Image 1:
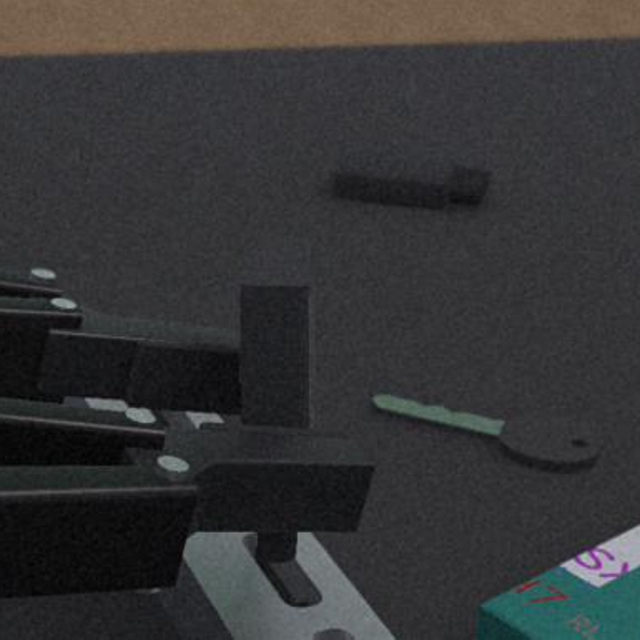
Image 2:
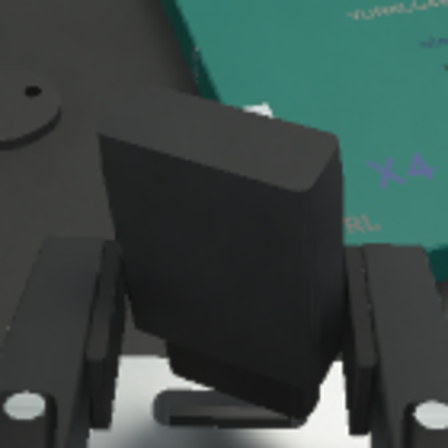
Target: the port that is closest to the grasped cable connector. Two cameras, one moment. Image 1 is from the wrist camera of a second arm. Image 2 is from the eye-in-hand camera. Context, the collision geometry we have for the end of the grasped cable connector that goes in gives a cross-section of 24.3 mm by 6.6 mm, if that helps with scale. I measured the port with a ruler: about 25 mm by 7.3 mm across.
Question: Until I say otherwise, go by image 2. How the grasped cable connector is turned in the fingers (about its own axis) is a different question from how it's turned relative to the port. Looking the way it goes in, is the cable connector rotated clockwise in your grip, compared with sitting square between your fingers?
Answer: Yes
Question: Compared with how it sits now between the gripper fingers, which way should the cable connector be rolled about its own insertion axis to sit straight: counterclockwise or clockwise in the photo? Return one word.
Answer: counterclockwise
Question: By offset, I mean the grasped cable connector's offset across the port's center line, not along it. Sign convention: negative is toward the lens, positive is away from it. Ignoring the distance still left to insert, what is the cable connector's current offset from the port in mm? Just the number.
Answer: -1.3
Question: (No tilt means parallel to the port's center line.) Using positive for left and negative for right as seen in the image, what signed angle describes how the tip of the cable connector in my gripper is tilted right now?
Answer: -5.1°
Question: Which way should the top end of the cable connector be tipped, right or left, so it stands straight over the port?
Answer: It should be tipped right.
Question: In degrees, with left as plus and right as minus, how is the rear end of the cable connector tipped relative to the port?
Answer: +5.1°
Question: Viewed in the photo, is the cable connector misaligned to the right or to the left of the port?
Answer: Right
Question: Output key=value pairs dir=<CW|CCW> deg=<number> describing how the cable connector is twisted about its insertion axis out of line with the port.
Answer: dir=CW deg=25.7
